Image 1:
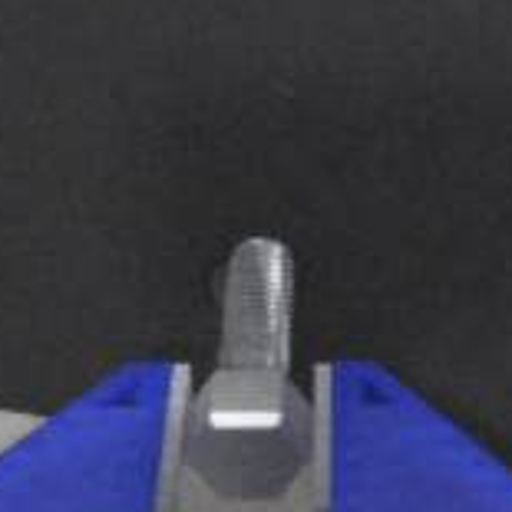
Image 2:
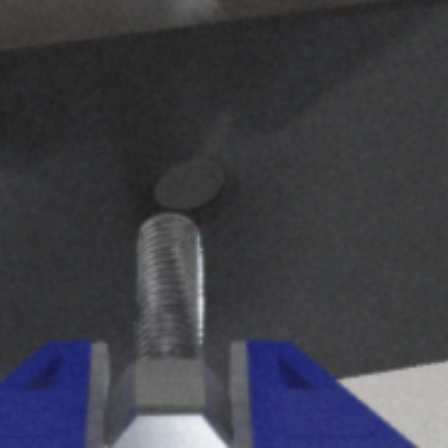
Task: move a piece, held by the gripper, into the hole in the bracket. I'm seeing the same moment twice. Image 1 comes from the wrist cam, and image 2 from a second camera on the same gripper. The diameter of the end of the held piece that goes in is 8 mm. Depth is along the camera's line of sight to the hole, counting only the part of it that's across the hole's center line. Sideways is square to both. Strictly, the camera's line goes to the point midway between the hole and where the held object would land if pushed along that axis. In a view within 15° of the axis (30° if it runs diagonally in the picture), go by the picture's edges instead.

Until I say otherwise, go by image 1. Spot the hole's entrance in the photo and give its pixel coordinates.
[240, 296]

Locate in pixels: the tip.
[261, 262]

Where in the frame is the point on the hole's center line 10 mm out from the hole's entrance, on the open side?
[218, 334]

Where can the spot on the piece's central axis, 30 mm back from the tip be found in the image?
[249, 426]

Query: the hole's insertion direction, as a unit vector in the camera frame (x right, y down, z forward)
[0.20, -0.41, 0.89]

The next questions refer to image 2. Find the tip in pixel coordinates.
[168, 236]

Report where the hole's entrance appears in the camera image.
[192, 193]

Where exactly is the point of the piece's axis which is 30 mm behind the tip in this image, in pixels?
[168, 411]

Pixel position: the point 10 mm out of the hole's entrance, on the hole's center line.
[210, 253]

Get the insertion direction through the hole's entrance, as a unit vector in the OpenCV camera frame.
[-0.20, -0.84, 0.50]

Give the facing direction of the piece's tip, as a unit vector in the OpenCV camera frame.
[0.02, -0.77, 0.63]

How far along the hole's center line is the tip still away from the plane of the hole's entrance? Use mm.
1.1 mm

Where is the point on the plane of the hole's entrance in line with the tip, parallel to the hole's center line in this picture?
[167, 230]

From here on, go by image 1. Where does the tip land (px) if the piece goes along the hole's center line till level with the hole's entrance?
[264, 258]

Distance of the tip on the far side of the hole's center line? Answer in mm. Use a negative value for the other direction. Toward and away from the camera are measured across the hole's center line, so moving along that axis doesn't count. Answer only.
-6.6

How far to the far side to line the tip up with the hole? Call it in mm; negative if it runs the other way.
6.6

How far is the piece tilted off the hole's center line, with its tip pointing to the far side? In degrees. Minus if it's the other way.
-2.3

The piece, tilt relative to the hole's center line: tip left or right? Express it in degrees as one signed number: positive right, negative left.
-15.2

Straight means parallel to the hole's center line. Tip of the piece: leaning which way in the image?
Left

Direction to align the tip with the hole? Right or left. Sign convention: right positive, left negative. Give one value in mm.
-0.1
